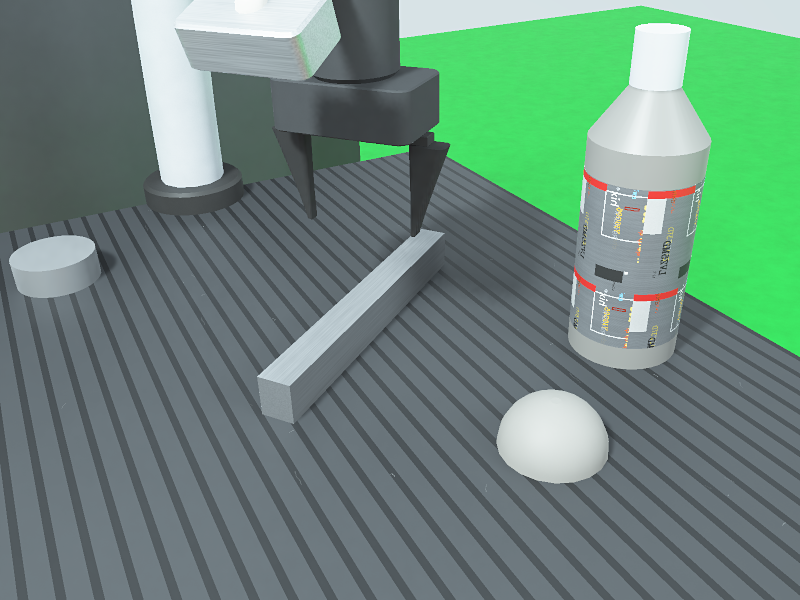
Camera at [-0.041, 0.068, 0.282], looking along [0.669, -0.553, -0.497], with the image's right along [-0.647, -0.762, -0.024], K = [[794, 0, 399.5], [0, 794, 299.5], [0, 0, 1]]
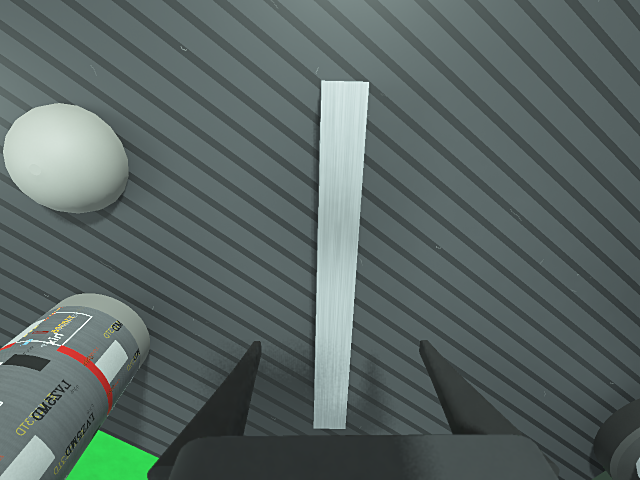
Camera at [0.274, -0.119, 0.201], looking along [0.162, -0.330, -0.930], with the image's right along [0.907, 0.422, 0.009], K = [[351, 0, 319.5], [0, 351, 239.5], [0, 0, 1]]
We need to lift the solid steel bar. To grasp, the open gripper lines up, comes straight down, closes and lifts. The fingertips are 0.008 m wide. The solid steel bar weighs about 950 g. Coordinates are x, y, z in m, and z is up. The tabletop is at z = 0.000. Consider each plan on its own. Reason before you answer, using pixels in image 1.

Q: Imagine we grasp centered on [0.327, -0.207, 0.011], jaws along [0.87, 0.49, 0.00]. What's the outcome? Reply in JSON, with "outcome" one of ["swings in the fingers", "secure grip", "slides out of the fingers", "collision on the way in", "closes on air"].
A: Open fingertips: [321, 303] and [417, 319]
Their height above the table: 0.011 m
Way in: clear.
The fingers overlap it by 0.015 m from their tips.
Width at the pads: 0.021 m
Once gripped, the pads press on it about 5° from head-on.
Weight: about 950 g
Center of mass: [366, 311], 0.003 m horizontally from the middle of where it's gripped
The pads can hold that.
Answer: {"outcome": "secure grip"}

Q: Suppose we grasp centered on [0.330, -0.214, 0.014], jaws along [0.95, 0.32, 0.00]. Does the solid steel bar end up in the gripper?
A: Open fingertips: [330, 290] and [416, 315]
Their height above the table: 0.014 m
Way in: clear.
The fingers overlap it by 0.012 m from their tips.
Width at the pads: 0.021 m
Once gripped, the pads press on it about 5° from head-on.
Weight: about 950 g
Center of mass: [366, 311], 0.010 m horizontally from the middle of where it's gripped
The pads can hold that.
Answer: Yes
